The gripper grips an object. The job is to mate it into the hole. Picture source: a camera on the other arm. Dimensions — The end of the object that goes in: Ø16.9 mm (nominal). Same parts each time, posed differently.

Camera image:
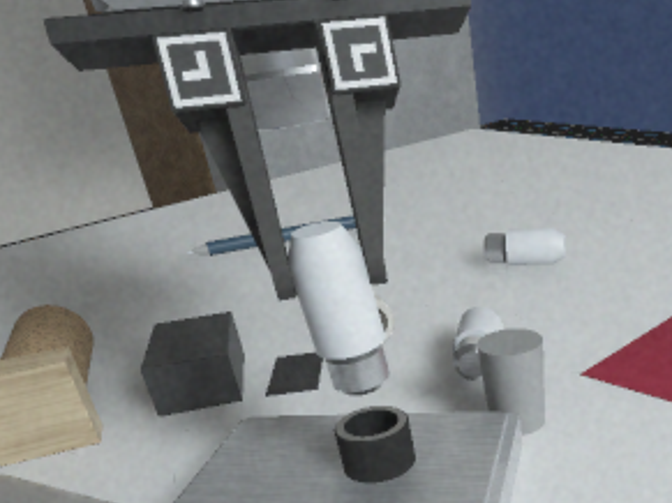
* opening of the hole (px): (371, 422)
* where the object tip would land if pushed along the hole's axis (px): (373, 432)

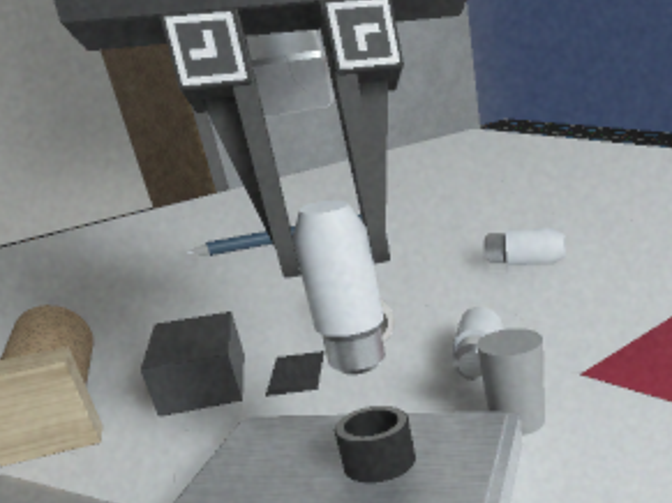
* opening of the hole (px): (371, 422)
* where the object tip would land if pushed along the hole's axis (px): (371, 422)
